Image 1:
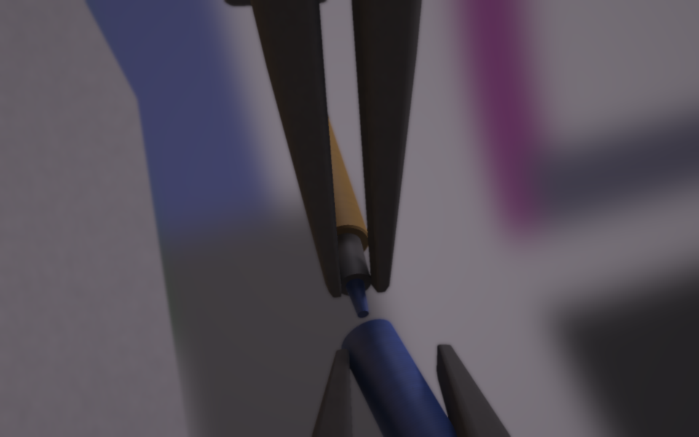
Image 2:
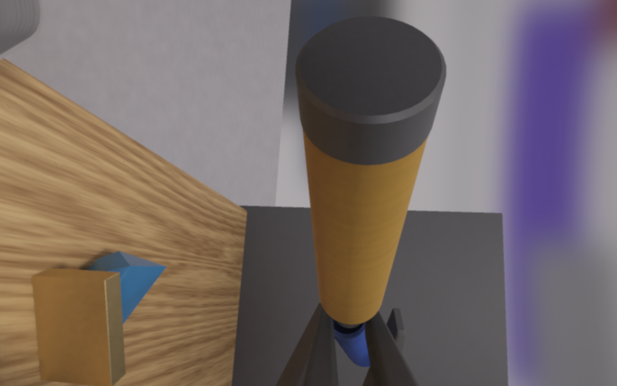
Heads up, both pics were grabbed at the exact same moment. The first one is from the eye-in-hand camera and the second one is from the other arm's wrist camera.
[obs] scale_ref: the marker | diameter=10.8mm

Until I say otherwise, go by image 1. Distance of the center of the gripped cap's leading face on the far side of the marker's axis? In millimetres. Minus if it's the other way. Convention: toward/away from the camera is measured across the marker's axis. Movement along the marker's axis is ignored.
3
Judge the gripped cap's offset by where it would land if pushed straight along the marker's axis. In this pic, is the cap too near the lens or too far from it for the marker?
Too far
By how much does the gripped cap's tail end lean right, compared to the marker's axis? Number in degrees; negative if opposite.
11
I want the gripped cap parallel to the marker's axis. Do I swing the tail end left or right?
Left
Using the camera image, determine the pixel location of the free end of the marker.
x=363, y=314
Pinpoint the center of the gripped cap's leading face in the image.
x=366, y=337
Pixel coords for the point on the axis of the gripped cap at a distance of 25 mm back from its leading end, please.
x=411, y=420
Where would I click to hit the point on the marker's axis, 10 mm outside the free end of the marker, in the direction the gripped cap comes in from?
x=372, y=346
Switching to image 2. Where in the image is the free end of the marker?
x=348, y=321
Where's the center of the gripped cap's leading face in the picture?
x=347, y=315
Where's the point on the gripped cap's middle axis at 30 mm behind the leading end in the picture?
x=361, y=340
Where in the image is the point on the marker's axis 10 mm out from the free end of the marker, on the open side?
x=347, y=329
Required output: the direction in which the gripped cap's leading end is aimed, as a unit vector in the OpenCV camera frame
[-0.24, -0.53, -0.81]
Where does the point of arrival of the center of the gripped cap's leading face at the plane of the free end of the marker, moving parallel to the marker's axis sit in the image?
x=347, y=310
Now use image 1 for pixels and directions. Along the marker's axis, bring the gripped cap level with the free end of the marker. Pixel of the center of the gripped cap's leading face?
x=362, y=321
